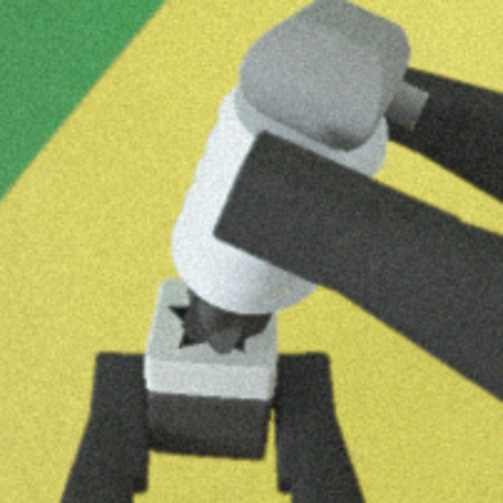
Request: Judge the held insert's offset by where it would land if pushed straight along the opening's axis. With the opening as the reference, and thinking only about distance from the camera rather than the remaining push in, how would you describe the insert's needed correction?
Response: Further from the camera
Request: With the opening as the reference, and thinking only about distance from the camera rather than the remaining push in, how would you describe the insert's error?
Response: Closer to the camera than the target
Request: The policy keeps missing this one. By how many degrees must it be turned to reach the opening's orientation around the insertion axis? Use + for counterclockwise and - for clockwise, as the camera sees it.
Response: 18°
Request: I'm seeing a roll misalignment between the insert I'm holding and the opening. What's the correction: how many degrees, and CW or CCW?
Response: 18° CCW
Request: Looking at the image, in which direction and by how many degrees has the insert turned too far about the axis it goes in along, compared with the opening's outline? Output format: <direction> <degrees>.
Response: clockwise 18
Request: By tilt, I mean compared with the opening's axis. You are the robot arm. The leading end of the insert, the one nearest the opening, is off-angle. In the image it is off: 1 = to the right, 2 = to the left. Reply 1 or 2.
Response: 2
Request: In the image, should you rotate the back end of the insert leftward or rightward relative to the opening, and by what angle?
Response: Leftward, 18°
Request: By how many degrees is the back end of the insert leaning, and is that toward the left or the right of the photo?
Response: 18°, toward the right.
